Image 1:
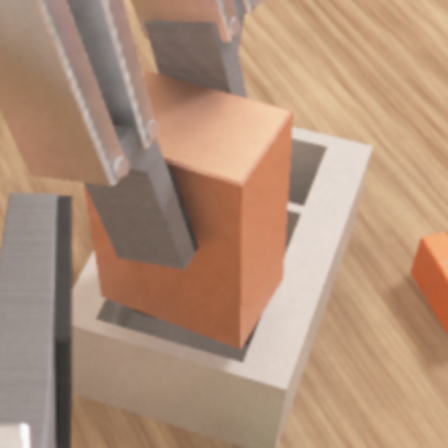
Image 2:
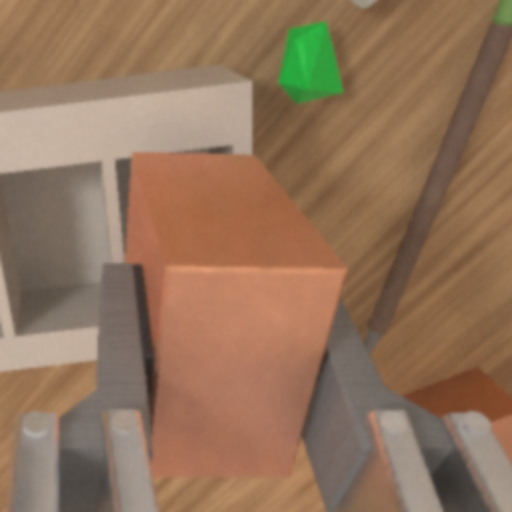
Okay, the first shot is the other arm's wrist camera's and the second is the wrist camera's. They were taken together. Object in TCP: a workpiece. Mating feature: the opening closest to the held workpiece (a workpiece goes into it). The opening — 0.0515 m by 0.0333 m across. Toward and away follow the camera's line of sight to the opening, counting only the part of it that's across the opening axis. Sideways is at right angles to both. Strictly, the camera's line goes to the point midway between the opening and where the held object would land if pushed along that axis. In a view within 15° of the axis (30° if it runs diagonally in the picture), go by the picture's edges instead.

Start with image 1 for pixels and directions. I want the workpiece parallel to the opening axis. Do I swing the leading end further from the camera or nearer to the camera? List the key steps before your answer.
If it were straight, the workpiece would be seen about 39° from end-on
It's seen about 41° from end-on
Its back end leans 41 - 39 = 2° further from the camera, so its leading end points nearer to the camera
=> Further
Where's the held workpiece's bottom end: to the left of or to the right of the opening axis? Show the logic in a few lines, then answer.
Leading end at [192, 289], opening at [184, 303]
Gap along the axis ≈ 8.5 mm
Pushed straight in, it lands at [191, 305]
Its miss has a component of 6.7 px to the right
Scale that way ≈ 2.97 px/mm
Offset = 6.7 / 2.97 = 2.3 mm
=> Right
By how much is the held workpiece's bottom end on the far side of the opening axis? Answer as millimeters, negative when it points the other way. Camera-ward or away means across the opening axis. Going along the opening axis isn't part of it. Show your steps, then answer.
Image 1: leading end at [192, 289], opening at [184, 303]
Image 2: leading end at [182, 241], opening at [178, 239]
Let g be the gap along the axis, d the offset away from image 1's camera, and s the offset to the right in image 1
s ≈ 2.3 mm
In image 1 it looks 4.7 mm out along the axis: 0.62 g + 0.78 d = 4.7
In image 2 it looks 0.9 mm across the axis (right is positive): -1.0 d + 0.05 s = 0.9
Solving: g = 8.6 mm, d = -0.8 mm
=> -0.8
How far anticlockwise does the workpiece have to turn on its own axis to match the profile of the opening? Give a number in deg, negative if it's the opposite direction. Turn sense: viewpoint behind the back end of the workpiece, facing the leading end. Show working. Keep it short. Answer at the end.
Across its leading end, its midline runs from [127, 266] to [260, 314]
Matched to the opening, that would run from [123, 273] to [264, 306]
So it's rolled about 8° clockwise
=> 8
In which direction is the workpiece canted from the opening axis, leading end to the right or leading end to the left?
Right
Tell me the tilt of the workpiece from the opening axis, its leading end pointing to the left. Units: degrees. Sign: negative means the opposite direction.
-3
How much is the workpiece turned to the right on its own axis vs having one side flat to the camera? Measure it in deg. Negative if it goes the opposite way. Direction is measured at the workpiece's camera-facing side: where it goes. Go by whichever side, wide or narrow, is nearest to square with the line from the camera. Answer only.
-29
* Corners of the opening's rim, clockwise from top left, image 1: [131, 248], [272, 287], [243, 362], [95, 319]
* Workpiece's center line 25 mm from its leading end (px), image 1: [189, 236]
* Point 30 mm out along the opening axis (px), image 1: [186, 243]
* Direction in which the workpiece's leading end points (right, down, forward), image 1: [0.07, 0.61, 0.79]
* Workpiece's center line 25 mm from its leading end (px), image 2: [197, 281]
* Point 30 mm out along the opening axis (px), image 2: [196, 278]
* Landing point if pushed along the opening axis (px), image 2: [178, 232]
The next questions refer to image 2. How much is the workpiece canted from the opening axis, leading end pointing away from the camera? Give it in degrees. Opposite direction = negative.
-3
